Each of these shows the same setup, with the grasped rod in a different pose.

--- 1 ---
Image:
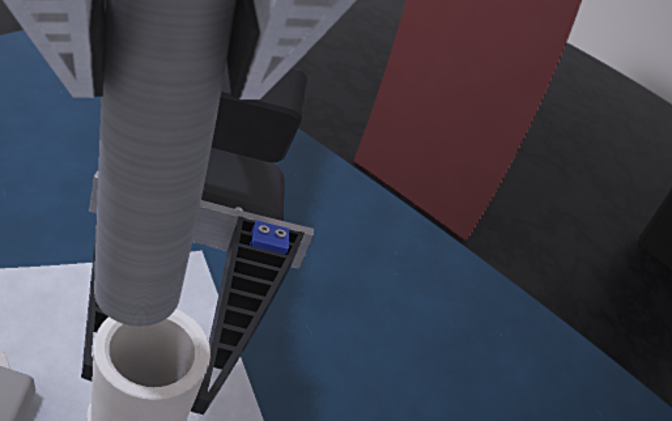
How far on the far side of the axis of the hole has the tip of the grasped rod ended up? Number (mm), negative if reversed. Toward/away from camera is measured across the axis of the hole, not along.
2.6
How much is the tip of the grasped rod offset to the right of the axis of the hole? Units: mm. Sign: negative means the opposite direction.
-6.6
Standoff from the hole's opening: 22.0 mm

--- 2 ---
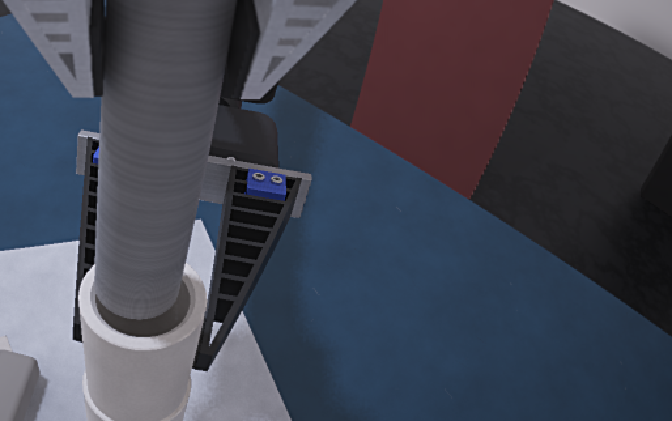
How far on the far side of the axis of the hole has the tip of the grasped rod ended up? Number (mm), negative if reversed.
2.2
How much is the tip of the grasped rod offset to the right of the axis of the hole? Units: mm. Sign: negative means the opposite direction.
-1.7
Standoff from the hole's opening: 1.5 mm

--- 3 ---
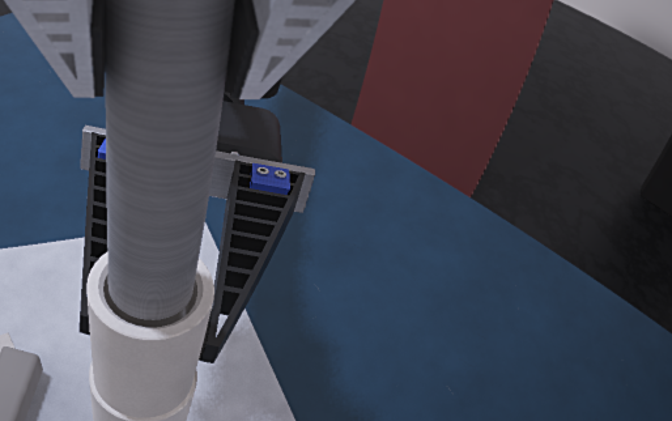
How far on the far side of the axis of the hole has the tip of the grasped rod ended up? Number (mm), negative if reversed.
0.0
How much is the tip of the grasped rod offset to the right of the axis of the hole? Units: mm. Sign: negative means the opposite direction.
0.0
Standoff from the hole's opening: 0.1 mm
